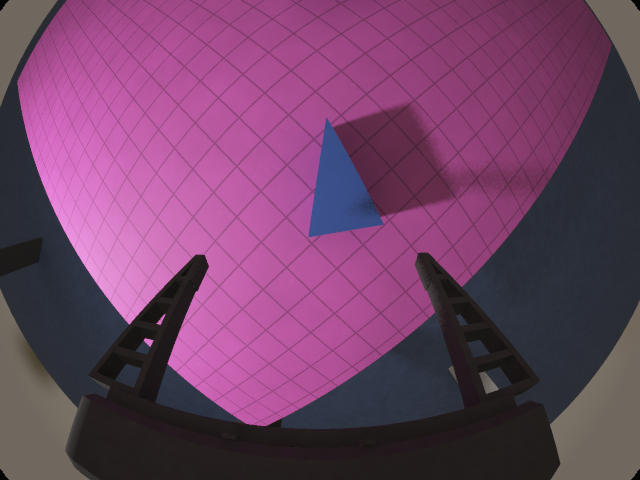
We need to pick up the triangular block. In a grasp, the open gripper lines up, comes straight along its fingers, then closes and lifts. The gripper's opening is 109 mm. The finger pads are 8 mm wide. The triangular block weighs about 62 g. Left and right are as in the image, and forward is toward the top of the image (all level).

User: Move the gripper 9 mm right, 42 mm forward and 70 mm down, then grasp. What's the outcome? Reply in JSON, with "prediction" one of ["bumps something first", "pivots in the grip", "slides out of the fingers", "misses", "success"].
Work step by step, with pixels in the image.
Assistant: Open fingertips: [254, 183] and [396, 182]
Their height above the table: 8 mm
Way in: clear.
The fingers overlap it by 31 mm from their tips.
Width at the pads: 36 mm
Once gripped, the pads press on it about 20° from head-on.
Weight: about 62 g
Center of mass: [338, 192]
The pads can hold that.
Answer: {"prediction": "success"}

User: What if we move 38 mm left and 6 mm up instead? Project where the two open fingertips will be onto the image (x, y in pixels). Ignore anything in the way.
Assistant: [147, 261] and [344, 263]

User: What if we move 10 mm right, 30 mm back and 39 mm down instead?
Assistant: [248, 286] and [404, 284]

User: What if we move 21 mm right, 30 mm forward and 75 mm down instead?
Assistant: [271, 197] and [408, 197]

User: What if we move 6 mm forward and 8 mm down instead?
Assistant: [212, 246] and [411, 244]
